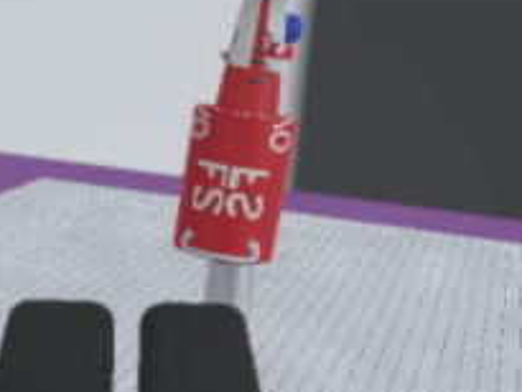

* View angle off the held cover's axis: 80°
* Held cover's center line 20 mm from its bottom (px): [242, 130]
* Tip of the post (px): [232, 259]
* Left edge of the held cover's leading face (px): [172, 243]
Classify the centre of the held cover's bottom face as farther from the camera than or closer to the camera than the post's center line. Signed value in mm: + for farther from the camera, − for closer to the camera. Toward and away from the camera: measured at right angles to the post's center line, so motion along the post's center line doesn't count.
-4
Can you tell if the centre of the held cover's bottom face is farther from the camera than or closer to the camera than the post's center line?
Closer
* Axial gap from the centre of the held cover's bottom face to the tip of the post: 2 mm
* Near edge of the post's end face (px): [232, 265]
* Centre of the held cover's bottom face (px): [222, 252]
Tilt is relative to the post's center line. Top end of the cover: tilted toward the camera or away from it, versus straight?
Away
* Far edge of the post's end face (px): [232, 253]
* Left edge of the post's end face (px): [208, 256]
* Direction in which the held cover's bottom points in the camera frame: [-0.15, 0.96, 0.24]
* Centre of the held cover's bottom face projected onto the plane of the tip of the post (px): [221, 263]
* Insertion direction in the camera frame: [-0.08, 0.95, 0.29]
